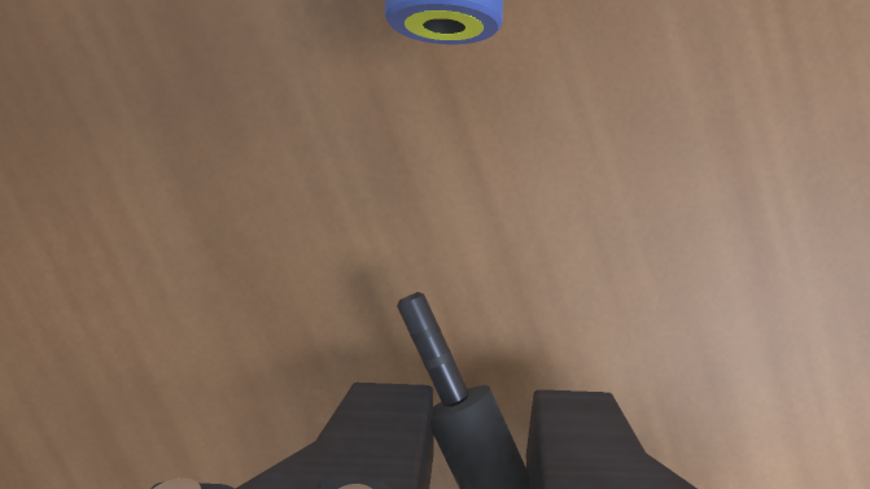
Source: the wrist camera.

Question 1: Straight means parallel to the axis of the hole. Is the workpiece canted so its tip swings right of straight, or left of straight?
Left

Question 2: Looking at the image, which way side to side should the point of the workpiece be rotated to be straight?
Right

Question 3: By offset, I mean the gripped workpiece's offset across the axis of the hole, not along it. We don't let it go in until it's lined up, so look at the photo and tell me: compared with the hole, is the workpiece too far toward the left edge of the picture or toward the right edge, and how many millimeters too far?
Toward the left edge, 3.8 mm

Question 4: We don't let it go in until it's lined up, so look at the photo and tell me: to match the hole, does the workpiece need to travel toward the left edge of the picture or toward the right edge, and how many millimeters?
Toward the right edge, 3.8 mm

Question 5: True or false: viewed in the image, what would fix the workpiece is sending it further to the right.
True

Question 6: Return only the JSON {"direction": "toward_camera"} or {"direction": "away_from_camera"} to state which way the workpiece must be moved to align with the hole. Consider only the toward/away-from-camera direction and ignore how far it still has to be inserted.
{"direction": "toward_camera"}

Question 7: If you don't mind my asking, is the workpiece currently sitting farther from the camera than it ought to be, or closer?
farther

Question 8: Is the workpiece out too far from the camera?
Yes
